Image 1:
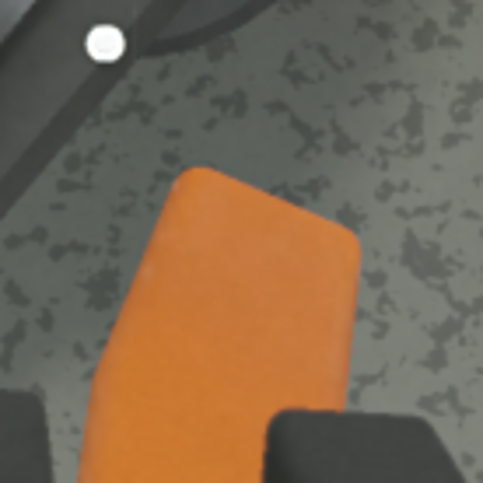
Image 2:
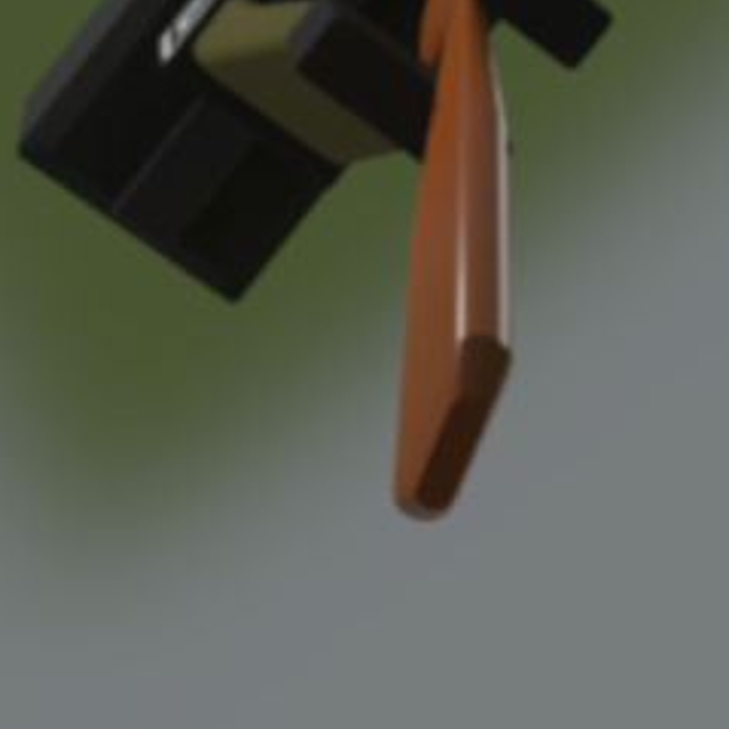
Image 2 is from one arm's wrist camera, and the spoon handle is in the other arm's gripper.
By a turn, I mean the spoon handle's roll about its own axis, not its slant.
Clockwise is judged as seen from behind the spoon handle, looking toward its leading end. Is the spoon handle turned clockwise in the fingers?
yes
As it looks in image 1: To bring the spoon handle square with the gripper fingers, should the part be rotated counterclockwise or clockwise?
counterclockwise
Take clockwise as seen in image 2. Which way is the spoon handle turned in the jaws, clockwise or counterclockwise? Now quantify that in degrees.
counterclockwise, 17.8°
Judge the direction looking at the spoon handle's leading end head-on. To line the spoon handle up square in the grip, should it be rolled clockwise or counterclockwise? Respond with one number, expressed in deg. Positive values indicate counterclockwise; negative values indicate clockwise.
-17.8
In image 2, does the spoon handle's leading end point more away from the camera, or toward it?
toward
